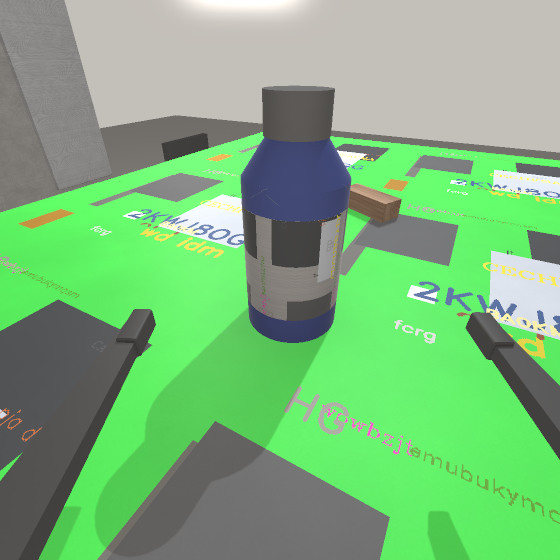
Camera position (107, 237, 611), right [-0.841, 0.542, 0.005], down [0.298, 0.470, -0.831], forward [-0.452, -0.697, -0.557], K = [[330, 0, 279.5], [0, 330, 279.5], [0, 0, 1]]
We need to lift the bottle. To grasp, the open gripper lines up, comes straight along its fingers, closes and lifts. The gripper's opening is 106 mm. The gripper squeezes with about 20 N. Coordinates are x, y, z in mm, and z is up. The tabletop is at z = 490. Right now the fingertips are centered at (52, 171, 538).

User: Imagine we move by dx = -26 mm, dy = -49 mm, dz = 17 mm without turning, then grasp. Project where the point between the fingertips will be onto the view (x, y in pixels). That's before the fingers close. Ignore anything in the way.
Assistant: (294, 208)

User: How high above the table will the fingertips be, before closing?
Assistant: 65 mm

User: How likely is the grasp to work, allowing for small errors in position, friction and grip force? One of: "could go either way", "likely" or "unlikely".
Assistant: likely

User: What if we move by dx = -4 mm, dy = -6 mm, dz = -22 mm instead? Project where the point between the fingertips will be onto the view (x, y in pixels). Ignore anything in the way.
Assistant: (307, 348)

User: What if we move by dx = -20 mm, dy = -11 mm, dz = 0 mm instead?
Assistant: (335, 284)
